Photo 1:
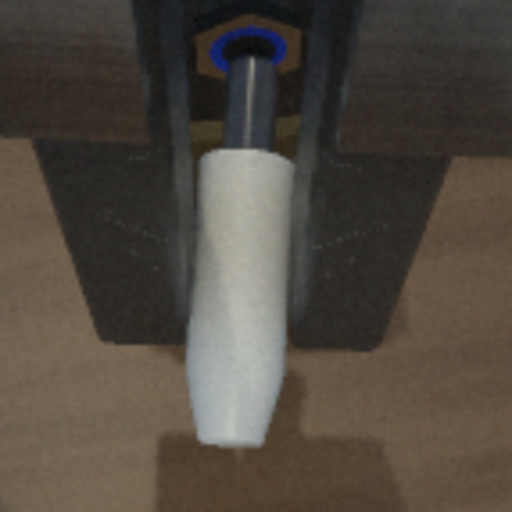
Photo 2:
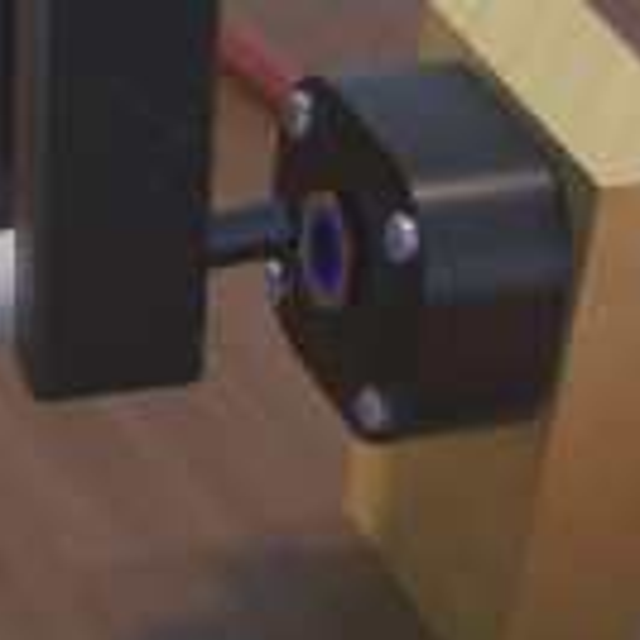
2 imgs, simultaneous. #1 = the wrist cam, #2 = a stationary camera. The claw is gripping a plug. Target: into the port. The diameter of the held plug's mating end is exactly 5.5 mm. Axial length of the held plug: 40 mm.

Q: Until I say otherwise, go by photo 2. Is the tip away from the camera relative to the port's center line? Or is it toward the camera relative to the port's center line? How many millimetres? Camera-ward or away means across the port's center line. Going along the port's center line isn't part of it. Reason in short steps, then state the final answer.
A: Photo 2: tip at (293, 223), port at (324, 251)
Photo 1: tip at (253, 63), port at (248, 51)
Let g be the gap along the axis, d the offset away from photo 2's camera, and s the offset downward in photo 2
s ≈ -2.9 mm
In photo 2 it looks 2.8 mm out along the axis: 0.92 g + 0.39 d = 2.8
In photo 1 it looks 0.4 mm across the axis (right is positive): -0.89 d + 0.45 s = 0.4
Solving: g = 3.9 mm, d = -1.9 mm
Answer: Toward, 1.9 mm
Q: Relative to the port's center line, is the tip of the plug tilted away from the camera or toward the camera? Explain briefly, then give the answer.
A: If it were straight, the plug would be seen about 67° from end-on
It's seen about 81° from end-on
Its back end leans 81 - 67 = 14° away from the camera, so its tip points toward the camera
Answer: Toward
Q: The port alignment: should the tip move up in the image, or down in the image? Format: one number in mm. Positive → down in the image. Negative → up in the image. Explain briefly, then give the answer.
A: Tip at (293, 223), port at (324, 251)
Gap along the axis ≈ 3.9 mm
Pushed straight in, it lands at (330, 219)
Its miss has a component of 30.8 px up in the image
Scale that way ≈ 10.53 px/mm
Offset = 30.8 / 10.53 = 2.9 mm
Answer: 2.9
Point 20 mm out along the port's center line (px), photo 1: (267, 219)
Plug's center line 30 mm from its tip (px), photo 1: (236, 347)
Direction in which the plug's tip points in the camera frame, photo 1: [0.05, -1.00, 0.07]
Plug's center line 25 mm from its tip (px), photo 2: (38, 278)
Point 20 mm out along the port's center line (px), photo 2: (131, 274)
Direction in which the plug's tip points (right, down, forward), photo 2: [0.98, -0.21, -0.02]
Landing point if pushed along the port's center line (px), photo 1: (250, 31)
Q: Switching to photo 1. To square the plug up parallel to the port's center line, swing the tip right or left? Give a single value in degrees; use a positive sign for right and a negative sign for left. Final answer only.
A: -10
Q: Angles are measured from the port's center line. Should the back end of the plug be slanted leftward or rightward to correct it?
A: It should be slanted rightward.
